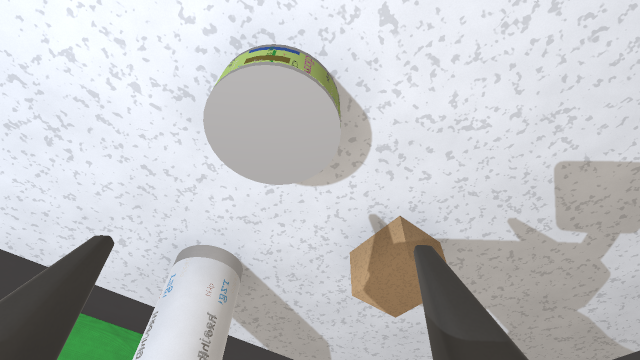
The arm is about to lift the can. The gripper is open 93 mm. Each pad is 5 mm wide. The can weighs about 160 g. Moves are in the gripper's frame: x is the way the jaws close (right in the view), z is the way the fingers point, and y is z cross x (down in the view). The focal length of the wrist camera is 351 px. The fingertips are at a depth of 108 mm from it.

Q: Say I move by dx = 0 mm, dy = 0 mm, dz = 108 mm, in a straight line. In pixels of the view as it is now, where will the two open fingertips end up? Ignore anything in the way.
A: (208, 91) and (378, 95)

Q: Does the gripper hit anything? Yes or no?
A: No

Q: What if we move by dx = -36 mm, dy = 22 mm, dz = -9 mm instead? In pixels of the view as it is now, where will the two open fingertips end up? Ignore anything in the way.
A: (12, 302) and (295, 311)

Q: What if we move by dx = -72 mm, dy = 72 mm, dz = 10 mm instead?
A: (23, 323) and (224, 330)

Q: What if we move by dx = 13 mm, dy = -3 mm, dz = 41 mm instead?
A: (192, 157) and (427, 164)

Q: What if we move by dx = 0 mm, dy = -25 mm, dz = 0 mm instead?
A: (79, 176) and (431, 186)
